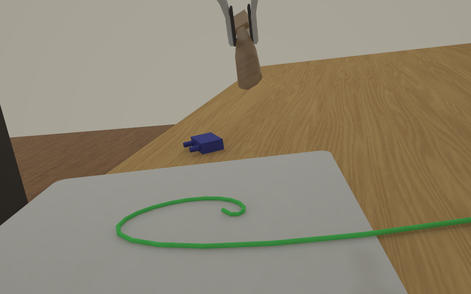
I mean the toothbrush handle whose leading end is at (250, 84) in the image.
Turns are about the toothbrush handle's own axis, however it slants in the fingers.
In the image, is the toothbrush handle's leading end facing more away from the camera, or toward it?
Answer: Toward
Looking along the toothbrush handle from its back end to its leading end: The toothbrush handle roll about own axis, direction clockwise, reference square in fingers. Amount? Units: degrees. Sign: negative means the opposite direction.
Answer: 25
